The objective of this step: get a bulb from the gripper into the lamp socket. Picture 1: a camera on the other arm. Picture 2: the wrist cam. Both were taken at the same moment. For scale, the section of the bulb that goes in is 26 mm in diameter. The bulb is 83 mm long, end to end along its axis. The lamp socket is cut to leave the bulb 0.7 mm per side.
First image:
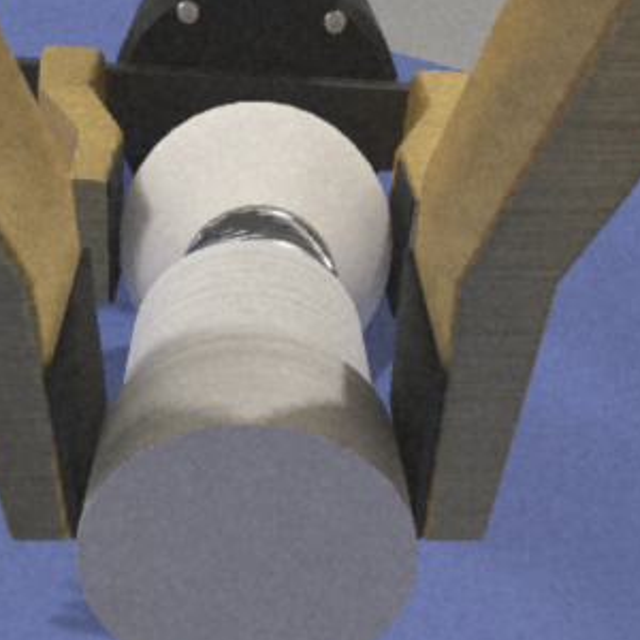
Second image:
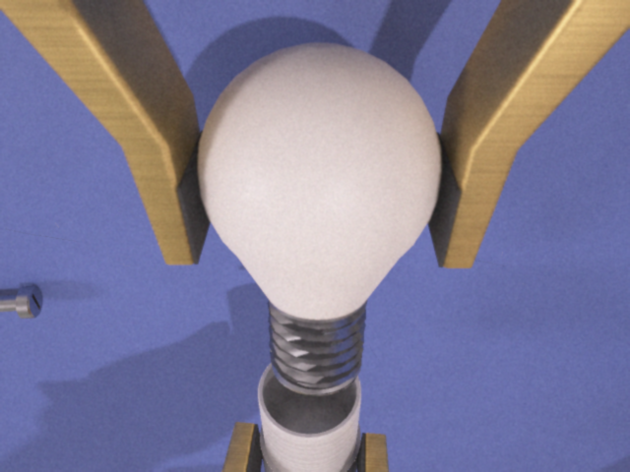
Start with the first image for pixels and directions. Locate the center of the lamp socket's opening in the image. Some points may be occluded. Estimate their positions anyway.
[247, 346]
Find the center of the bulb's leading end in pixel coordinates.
[260, 328]
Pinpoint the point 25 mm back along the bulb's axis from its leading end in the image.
[257, 286]
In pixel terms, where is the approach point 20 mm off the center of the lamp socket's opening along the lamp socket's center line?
[247, 281]
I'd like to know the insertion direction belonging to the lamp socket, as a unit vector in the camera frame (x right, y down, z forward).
[0.01, 0.58, -0.82]
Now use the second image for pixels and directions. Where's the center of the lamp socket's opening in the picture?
[309, 388]
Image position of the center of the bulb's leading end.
[316, 362]
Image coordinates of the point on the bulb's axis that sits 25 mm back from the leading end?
[317, 289]
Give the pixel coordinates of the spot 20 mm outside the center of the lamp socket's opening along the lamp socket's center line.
[309, 346]
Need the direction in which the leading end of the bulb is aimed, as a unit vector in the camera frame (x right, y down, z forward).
[-0.01, 0.87, 0.48]
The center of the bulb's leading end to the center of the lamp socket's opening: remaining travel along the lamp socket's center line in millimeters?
9.5 mm
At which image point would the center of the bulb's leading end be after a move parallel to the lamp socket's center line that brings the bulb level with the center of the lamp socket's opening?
[316, 381]
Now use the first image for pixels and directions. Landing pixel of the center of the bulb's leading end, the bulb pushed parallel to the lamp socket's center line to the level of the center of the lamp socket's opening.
[260, 362]
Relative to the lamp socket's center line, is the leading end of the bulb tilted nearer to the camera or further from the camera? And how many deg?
12° nearer
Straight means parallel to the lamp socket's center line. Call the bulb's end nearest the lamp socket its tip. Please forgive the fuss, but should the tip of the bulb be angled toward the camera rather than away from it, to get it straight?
No
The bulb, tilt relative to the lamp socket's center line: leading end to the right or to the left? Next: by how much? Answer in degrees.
0°
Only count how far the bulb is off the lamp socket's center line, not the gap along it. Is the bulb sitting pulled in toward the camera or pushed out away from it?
Pushed out away from the camera, 2.3 mm.
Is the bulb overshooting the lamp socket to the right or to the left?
right
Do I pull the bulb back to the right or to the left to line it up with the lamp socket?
left
